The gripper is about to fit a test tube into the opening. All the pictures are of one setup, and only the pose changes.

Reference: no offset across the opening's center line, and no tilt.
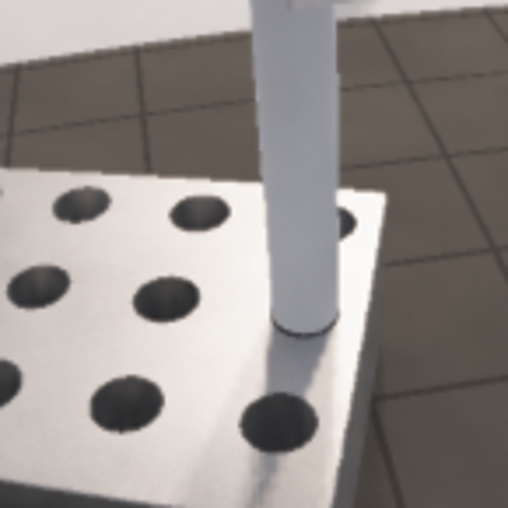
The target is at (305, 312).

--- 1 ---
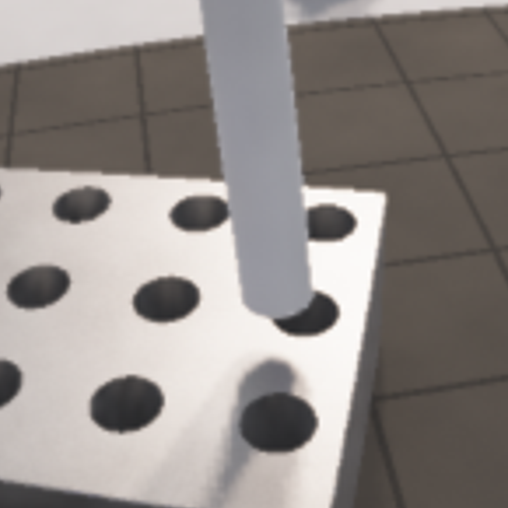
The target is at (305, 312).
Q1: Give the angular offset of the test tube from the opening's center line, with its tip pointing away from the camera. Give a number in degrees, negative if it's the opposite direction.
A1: -12

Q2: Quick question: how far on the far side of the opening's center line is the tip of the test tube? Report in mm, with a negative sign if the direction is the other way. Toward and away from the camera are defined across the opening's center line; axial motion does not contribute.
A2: -7.0

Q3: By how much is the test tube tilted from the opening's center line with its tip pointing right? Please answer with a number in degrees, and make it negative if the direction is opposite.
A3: 3

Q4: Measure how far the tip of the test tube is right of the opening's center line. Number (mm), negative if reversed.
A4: -5.2
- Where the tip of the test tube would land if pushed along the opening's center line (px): (280, 338)

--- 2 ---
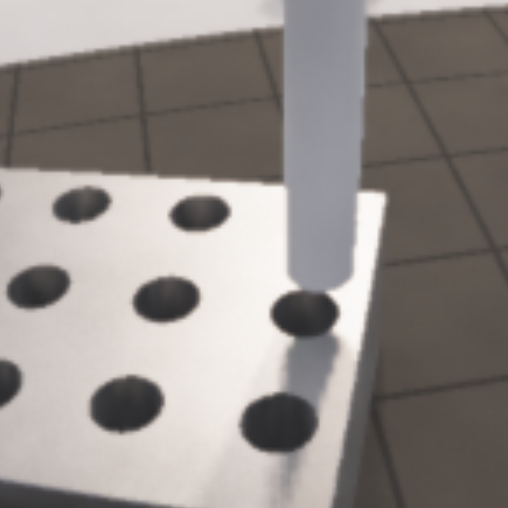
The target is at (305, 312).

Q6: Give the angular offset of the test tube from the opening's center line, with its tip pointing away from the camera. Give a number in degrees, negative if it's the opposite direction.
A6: -3

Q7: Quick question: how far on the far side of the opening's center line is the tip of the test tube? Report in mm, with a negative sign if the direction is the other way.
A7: 1.1

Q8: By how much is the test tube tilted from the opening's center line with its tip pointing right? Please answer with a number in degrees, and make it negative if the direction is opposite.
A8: -2

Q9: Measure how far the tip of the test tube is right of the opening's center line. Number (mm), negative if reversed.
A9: 3.2
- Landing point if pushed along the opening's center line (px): (320, 308)

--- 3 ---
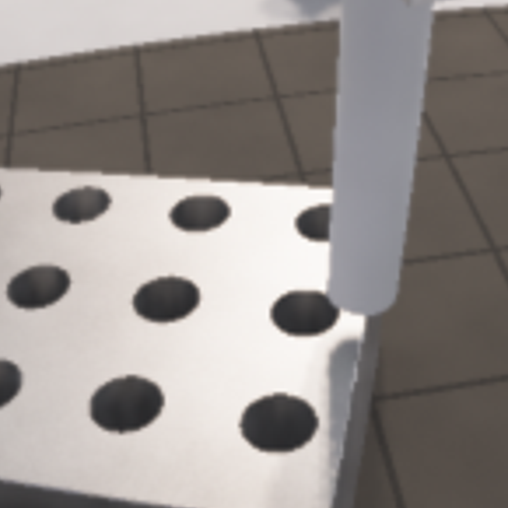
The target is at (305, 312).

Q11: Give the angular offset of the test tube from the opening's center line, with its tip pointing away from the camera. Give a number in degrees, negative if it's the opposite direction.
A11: 6

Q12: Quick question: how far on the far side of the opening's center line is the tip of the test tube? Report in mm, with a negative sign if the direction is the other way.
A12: -2.2

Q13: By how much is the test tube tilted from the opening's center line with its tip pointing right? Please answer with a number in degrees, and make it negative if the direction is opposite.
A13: -3

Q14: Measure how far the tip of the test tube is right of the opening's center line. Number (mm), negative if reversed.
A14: 11.2
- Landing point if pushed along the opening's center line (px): (360, 319)

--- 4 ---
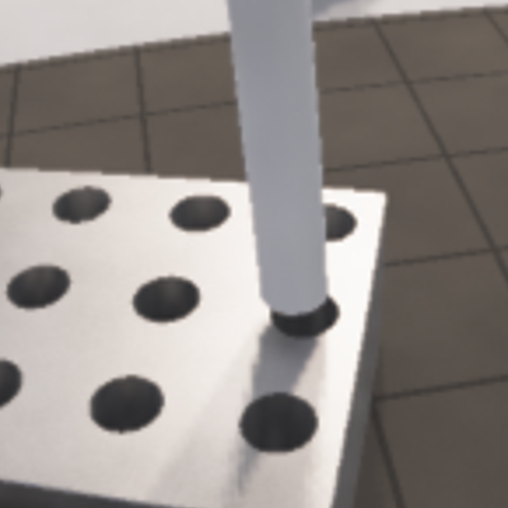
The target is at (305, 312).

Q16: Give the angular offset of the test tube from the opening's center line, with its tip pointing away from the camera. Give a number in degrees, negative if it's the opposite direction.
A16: -7

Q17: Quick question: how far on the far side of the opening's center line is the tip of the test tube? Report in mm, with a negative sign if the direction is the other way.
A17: -0.6

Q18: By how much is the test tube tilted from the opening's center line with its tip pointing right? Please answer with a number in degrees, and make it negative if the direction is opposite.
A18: 2

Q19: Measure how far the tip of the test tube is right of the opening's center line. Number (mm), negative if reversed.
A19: -1.9
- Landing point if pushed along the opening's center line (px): (295, 314)

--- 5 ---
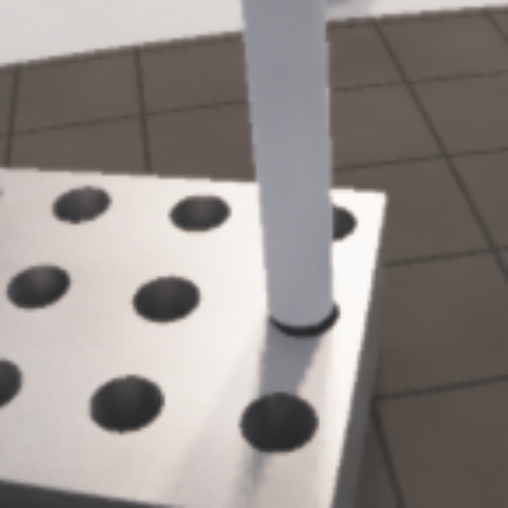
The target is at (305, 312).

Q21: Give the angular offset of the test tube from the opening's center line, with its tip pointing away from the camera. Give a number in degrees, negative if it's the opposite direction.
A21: -2

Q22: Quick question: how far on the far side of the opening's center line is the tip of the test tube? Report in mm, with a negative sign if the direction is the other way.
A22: 1.4

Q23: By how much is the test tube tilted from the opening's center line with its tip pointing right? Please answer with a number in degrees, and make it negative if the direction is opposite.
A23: 1

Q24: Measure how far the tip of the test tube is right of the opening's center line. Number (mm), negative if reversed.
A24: -0.9
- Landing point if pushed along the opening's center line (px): (300, 308)

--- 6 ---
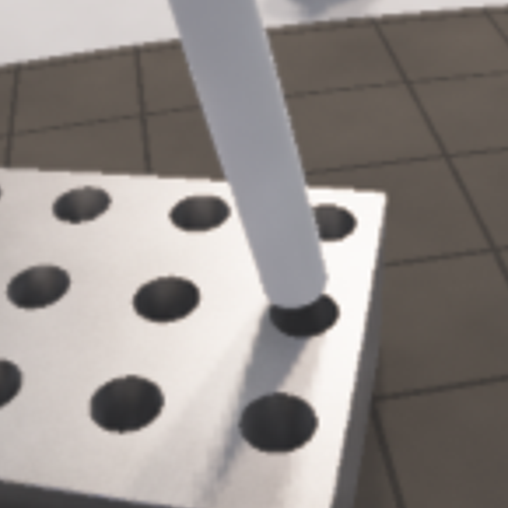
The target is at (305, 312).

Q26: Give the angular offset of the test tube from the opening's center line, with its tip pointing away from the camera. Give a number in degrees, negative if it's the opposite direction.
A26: 3

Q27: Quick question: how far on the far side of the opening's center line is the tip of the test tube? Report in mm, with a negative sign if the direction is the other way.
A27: 4.1

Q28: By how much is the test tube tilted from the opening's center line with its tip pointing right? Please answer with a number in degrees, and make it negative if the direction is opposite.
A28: 10

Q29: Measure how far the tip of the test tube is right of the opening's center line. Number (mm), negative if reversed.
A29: -1.5
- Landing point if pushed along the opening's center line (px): (297, 298)

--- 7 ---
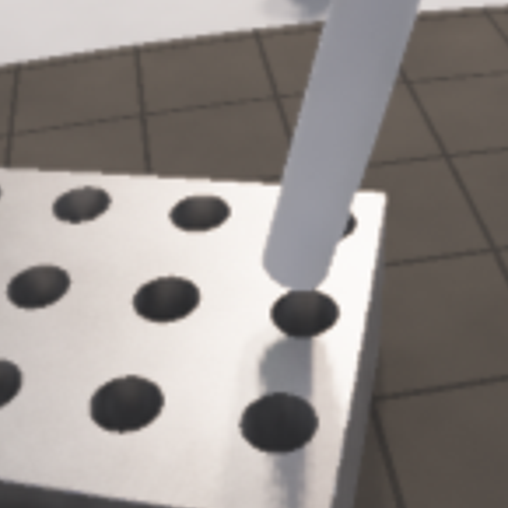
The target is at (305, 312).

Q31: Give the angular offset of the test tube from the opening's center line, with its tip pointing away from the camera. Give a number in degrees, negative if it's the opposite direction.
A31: 2

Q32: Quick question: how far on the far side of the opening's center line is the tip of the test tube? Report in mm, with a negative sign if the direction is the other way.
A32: 1.6

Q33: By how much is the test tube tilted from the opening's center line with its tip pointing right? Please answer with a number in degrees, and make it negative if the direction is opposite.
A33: -15

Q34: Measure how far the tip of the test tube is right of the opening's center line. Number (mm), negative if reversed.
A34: -1.9
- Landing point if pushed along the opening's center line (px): (295, 307)
